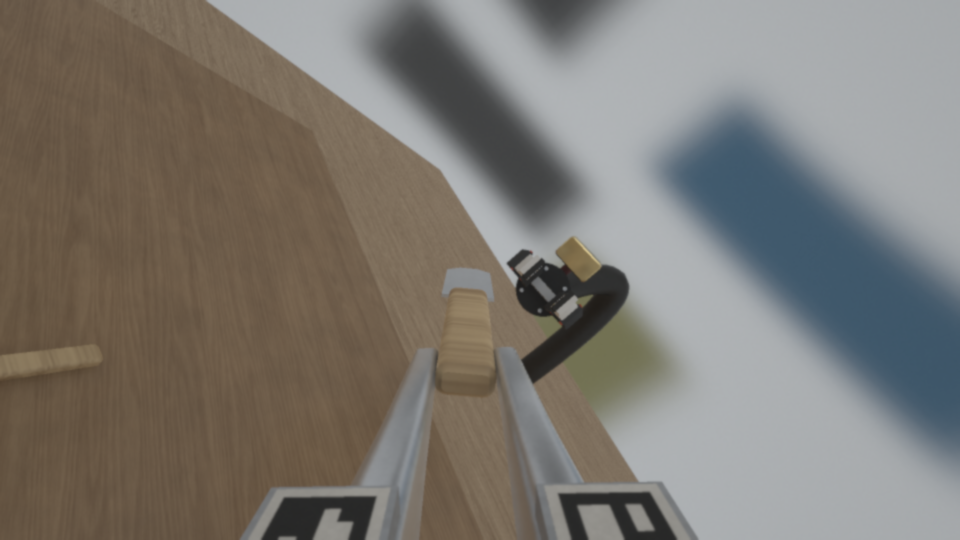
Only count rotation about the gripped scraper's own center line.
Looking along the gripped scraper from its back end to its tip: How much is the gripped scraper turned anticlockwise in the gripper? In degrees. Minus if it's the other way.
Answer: -6.0
